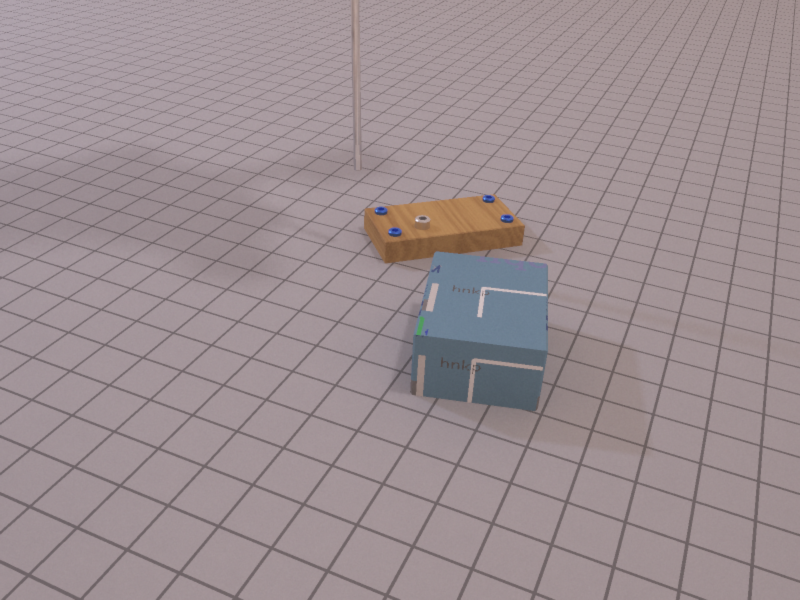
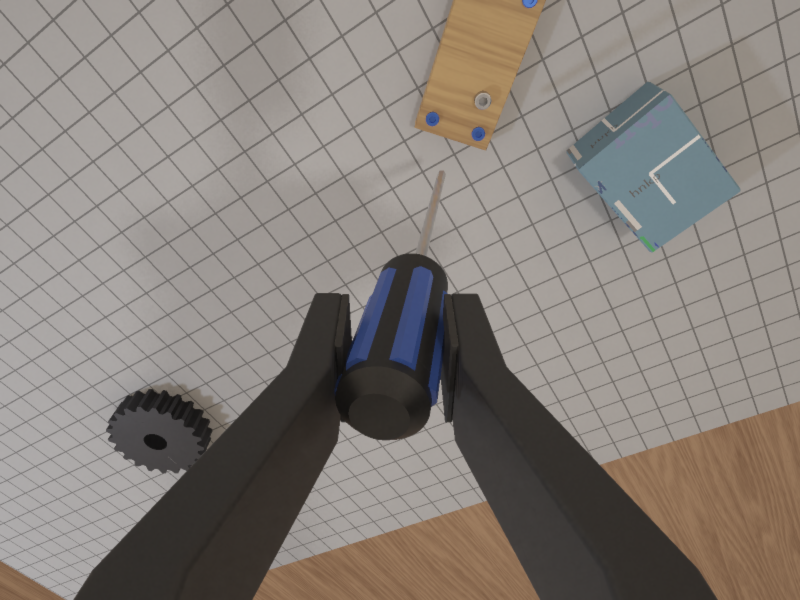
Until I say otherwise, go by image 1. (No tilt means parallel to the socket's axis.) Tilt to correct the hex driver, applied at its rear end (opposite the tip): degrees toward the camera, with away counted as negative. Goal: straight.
6°
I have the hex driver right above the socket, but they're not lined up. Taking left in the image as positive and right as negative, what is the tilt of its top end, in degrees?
2°
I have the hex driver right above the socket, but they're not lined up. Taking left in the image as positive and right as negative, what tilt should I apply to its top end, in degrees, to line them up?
-2°
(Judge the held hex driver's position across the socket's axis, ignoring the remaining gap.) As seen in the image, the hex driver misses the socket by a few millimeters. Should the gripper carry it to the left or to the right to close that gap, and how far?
To the right, 25.5 mm
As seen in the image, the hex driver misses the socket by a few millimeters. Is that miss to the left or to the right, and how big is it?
To the left, 25.5 mm
